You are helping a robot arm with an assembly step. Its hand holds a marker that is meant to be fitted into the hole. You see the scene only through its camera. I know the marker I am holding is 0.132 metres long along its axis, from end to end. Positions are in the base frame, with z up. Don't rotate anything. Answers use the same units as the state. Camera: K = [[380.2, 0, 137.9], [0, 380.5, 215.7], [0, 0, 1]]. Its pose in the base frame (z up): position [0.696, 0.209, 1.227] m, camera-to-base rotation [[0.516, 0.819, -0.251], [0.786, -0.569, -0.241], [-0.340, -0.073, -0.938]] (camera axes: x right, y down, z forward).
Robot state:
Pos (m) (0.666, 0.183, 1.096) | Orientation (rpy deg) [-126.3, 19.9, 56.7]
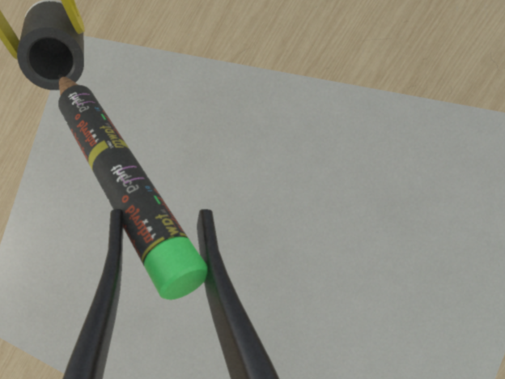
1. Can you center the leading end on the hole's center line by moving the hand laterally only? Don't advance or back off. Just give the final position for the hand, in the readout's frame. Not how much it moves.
(0.663, 0.181, 1.100)
